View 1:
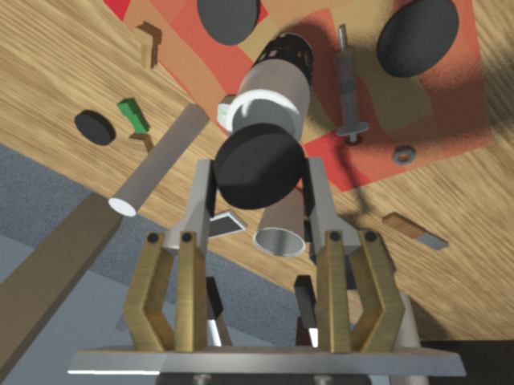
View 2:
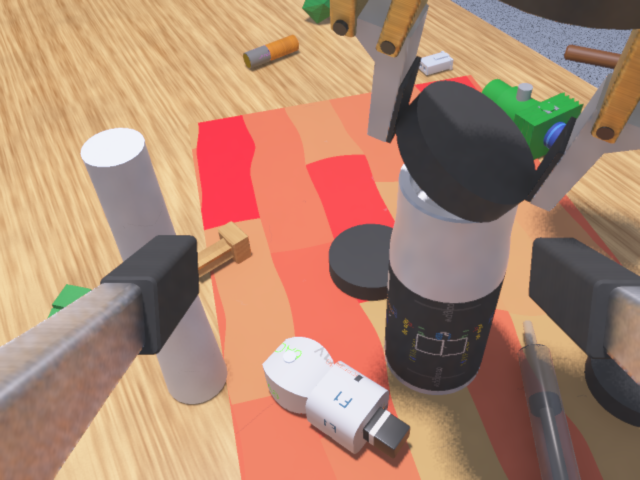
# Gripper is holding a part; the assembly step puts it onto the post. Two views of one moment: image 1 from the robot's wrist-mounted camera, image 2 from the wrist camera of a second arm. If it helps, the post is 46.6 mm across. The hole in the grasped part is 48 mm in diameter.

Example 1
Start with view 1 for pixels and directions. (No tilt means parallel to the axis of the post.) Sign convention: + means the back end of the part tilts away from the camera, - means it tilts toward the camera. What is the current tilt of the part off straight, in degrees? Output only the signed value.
-13
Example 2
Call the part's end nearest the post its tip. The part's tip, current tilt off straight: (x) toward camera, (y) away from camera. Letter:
y
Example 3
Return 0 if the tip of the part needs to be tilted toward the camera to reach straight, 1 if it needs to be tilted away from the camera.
0
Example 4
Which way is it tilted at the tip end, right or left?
left
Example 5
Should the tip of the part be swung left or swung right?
It should be swung right.
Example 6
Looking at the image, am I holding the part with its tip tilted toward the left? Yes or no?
Yes
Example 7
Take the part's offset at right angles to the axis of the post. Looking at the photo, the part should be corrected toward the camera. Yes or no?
Yes
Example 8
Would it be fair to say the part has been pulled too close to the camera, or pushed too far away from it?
pushed
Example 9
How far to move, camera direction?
11 mm toward the camera.
